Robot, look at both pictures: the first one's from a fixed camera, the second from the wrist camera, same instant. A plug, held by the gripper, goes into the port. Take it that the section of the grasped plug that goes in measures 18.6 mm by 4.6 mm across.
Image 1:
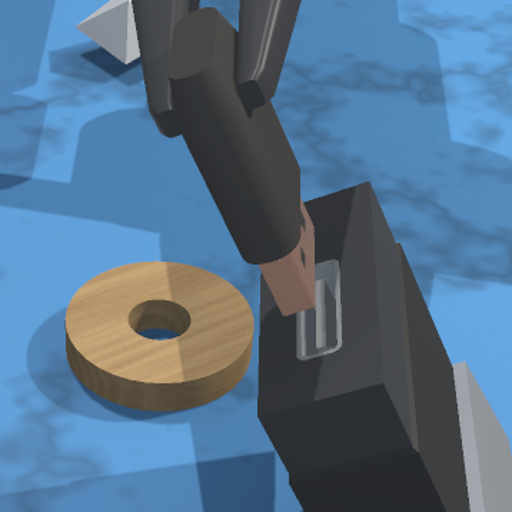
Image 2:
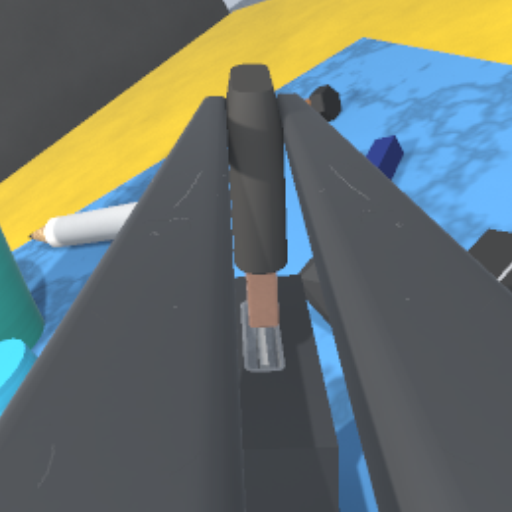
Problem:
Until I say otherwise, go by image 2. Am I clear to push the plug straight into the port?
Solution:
Yes. It's lined up and straight, so guide it straight in.
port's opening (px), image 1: [318, 308]
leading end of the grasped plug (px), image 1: [299, 270]
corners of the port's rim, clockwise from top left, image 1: [300, 271], [334, 261], [337, 348], [301, 358]
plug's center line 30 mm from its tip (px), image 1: [218, 96]
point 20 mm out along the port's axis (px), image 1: [266, 201]
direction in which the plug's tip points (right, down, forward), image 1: [0.45, 0.70, 0.56]
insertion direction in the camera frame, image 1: [0.46, 0.69, 0.56]
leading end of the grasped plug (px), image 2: [260, 295]
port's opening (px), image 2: [261, 333]
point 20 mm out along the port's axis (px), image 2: [257, 227]
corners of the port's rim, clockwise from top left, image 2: [244, 303], [272, 302], [281, 368], [248, 369]
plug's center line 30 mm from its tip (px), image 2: [253, 128]
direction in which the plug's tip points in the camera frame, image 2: [0.06, 0.95, 0.30]
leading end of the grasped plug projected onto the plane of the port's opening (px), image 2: [262, 333]
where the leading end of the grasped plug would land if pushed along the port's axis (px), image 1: [317, 308]

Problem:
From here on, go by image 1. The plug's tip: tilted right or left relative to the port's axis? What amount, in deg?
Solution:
left, 1°

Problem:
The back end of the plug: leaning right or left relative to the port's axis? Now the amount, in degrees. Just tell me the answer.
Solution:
right, 1°
